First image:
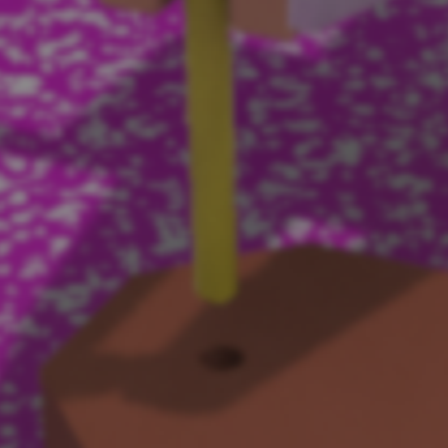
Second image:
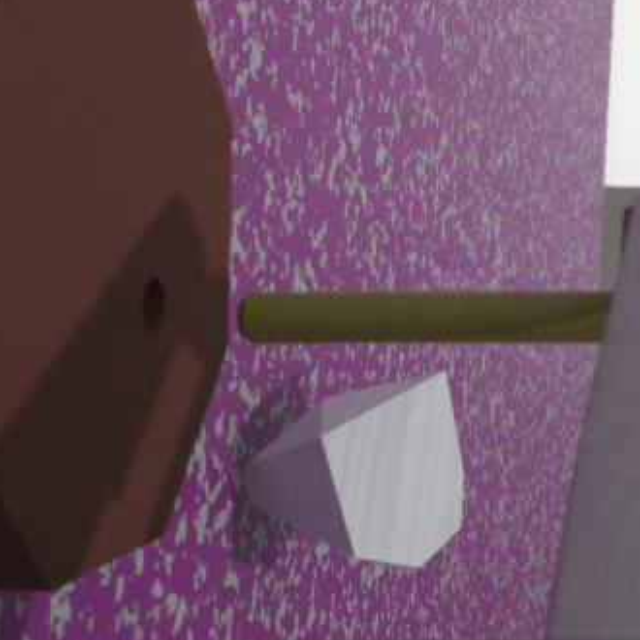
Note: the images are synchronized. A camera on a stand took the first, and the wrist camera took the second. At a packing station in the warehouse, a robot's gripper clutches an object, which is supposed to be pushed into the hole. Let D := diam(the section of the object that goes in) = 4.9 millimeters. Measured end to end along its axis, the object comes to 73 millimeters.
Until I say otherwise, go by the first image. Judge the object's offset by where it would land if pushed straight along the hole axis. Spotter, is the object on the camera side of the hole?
No

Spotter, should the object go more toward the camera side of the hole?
Yes

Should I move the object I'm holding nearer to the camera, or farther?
I should move it nearer.

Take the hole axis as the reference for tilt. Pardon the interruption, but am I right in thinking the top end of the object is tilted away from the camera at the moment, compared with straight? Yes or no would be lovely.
No

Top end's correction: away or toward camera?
away

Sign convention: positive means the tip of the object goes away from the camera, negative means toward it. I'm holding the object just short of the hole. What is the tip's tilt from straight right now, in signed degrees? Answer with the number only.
2
